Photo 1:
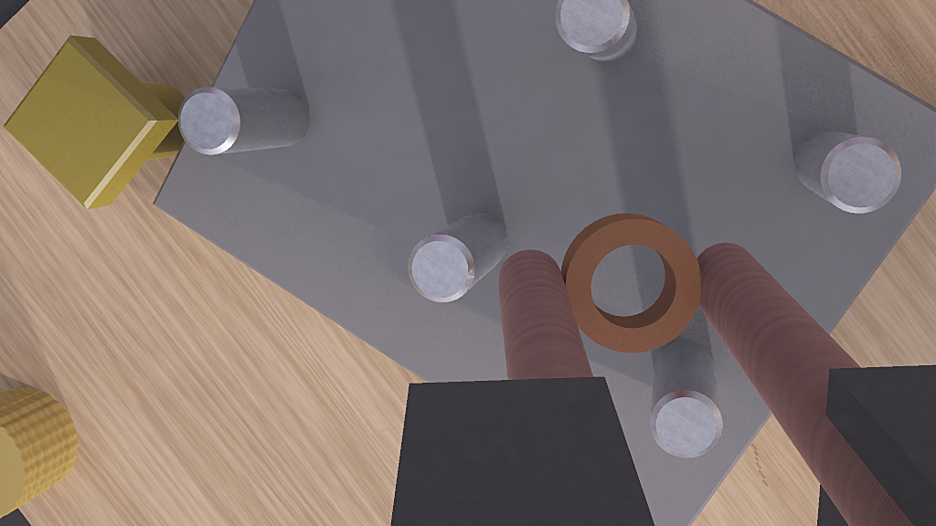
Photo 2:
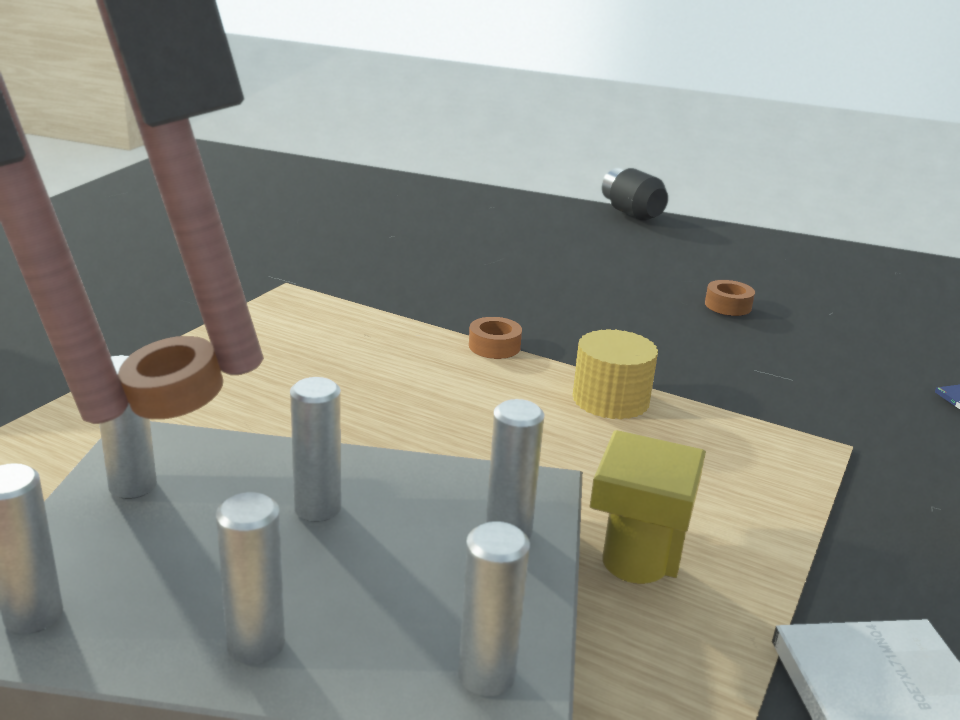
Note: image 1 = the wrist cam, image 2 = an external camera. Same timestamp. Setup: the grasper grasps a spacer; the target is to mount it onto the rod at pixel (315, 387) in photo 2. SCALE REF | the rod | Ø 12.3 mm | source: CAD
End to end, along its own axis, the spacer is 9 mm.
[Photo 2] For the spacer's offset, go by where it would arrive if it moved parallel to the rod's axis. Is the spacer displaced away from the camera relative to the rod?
No
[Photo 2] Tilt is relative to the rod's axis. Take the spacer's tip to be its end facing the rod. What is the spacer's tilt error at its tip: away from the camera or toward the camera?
The tip is off by 2° away from the camera.
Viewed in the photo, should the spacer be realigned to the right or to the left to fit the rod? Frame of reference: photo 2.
Right
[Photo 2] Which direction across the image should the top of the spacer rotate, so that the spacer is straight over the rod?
Right
